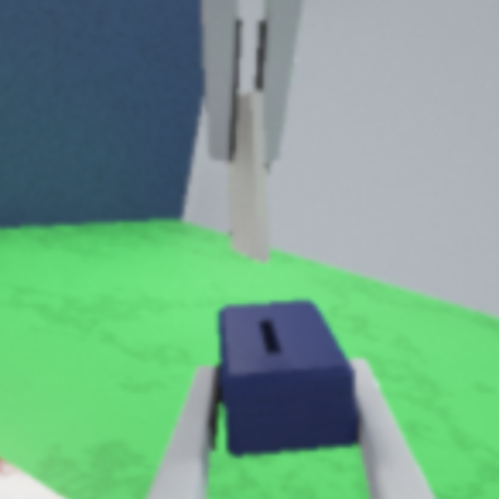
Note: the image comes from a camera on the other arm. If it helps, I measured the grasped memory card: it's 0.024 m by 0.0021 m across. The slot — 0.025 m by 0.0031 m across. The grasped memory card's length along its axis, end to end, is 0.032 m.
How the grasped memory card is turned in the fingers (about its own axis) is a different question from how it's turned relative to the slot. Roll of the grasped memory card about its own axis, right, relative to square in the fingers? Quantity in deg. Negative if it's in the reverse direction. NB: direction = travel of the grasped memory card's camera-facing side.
11
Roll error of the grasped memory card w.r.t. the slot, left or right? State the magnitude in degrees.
11° right
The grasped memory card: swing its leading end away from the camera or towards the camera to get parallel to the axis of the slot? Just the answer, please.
Away
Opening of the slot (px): (269, 335)
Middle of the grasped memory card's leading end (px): (249, 255)
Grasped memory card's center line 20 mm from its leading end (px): (244, 156)
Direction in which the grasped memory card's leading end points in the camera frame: [0.04, 0.98, 0.21]
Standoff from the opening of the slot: 18.0 mm
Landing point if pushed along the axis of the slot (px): (254, 338)
